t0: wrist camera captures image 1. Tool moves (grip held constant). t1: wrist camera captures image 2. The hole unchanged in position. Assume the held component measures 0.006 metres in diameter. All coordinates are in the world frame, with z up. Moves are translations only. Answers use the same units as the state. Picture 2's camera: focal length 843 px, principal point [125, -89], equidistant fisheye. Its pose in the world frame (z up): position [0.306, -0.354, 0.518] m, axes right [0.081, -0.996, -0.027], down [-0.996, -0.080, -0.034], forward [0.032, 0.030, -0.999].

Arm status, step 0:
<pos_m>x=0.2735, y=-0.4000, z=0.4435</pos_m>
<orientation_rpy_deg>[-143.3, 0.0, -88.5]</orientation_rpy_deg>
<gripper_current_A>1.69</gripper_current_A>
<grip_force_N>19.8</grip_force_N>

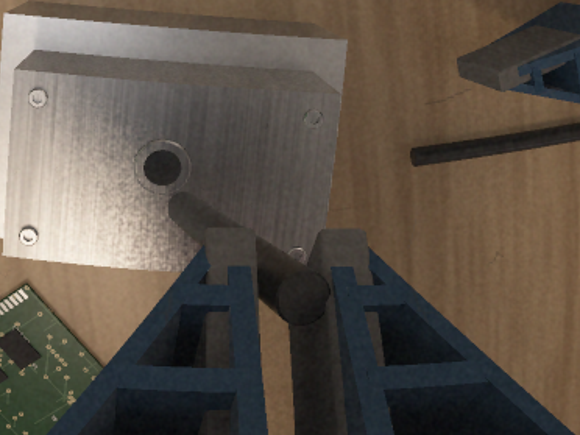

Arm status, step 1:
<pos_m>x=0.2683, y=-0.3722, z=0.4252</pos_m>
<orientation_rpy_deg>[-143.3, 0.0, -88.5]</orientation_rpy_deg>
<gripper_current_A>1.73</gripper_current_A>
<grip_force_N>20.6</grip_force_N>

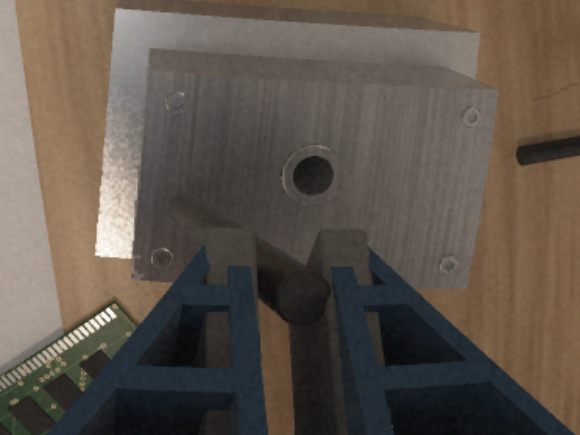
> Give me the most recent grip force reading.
20.6 N
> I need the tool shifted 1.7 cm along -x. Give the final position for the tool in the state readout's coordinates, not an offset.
x=0.2513, y=-0.3722, z=0.4252
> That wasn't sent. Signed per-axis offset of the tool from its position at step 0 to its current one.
x=-0.0052, y=0.0278, z=-0.0183
